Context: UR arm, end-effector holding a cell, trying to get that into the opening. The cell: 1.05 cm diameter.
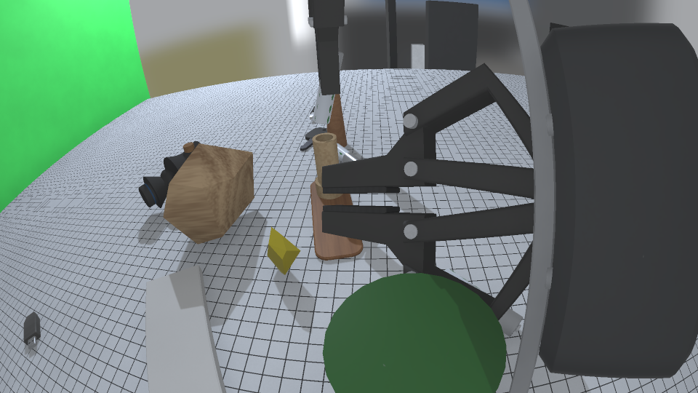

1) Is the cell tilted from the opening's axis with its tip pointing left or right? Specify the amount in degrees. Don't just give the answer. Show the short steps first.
Tip at (320, 121)
10 mm back along its center line: (323, 106)
If it were straight, that would be at (319, 106)
The difference has a component of 4.6 px right
At about 1.67 px/mm, that's 4.6 / 1.67 = 2.8 mm
Its rear end leans asin(2.8 / 10) = 16° that way, so its tip points left
=> left, 16°
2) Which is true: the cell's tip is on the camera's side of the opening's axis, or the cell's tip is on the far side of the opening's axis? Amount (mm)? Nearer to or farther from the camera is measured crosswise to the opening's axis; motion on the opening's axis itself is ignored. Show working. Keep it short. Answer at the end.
Tip at (320, 121), opening at (324, 137)
Gap along the axis ≈ 10.2 mm
Pushed straight in, it lands at (322, 136)
Its miss has a component of 1.4 px away from the camera
Scale that way ≈ 0.64 px/mm
Offset = 1.4 / 0.64 = 2.2 mm
=> far side, 2.2 mm
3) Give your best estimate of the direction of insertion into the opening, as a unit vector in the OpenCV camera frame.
[0.06, 0.81, 0.58]
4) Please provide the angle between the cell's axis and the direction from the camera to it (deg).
71°
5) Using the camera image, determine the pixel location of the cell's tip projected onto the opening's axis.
(322, 122)
